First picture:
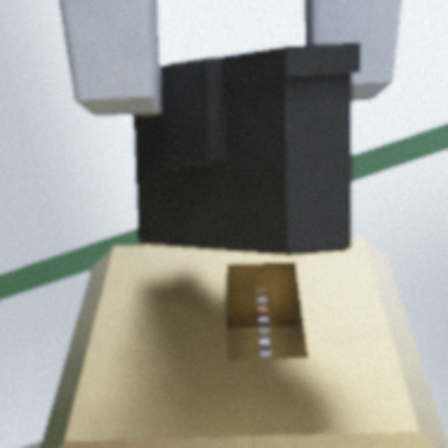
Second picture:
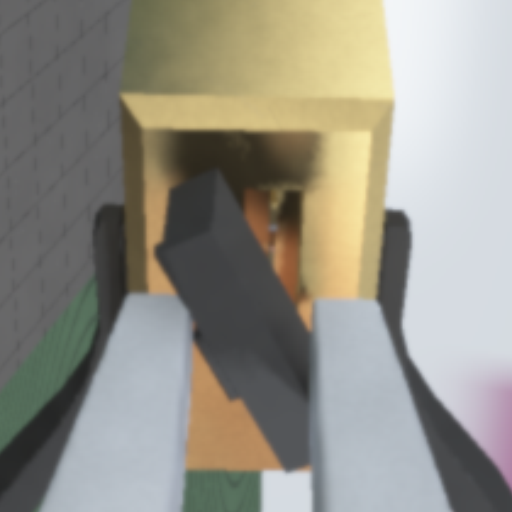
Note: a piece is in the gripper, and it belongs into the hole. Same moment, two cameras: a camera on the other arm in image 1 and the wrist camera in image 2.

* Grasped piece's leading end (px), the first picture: [236, 248]
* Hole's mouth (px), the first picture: [263, 306]
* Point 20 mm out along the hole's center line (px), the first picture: [262, 38]
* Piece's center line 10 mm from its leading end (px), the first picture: [232, 117]
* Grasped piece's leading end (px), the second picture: [252, 279]
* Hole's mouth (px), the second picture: [271, 289]
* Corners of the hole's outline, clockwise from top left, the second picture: [245, 189], [304, 190], [294, 379], [241, 378]
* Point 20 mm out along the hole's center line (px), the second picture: [272, 426]
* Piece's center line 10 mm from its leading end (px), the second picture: [250, 332]
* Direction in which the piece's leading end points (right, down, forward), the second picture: [0.03, -0.50, 0.87]
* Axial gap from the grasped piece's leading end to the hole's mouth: 4 mm
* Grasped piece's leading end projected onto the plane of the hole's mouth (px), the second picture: [252, 257]
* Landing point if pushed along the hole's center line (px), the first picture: [236, 291]

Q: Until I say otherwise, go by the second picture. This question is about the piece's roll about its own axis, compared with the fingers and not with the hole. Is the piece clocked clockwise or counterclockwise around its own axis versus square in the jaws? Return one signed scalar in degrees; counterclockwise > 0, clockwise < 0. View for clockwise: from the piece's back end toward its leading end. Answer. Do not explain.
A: 27

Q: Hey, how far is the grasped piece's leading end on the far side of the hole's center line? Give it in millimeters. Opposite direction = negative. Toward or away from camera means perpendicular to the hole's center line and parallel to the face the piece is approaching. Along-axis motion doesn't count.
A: -5

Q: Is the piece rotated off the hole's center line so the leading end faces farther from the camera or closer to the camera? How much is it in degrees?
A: Farther, 10°

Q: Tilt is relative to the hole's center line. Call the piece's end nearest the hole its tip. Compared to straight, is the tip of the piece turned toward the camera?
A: No

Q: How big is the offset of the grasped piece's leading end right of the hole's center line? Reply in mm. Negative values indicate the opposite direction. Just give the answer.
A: -2

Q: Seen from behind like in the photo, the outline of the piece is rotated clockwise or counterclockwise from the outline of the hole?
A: counterclockwise

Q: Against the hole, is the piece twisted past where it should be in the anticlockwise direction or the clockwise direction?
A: anticlockwise

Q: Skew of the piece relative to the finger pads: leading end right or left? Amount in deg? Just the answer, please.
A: 0°

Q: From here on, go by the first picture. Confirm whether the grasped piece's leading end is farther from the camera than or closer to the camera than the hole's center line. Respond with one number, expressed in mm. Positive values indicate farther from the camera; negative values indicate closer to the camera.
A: 5
